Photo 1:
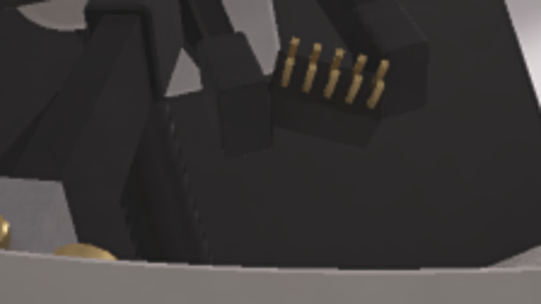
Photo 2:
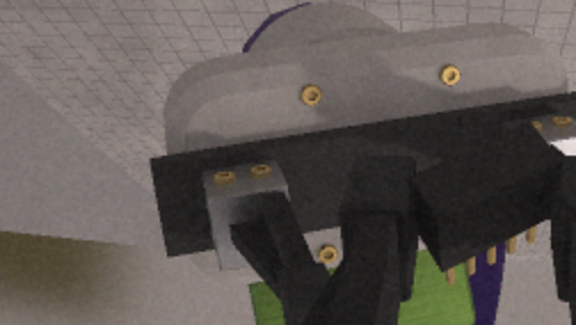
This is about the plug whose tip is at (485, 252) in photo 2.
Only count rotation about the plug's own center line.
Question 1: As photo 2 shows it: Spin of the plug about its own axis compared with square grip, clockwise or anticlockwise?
Anticlockwise
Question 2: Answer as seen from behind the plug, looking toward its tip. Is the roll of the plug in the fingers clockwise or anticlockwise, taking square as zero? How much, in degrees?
30 deg anticlockwise
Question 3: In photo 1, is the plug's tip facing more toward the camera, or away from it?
Toward
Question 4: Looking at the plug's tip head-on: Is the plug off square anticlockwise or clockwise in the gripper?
Clockwise
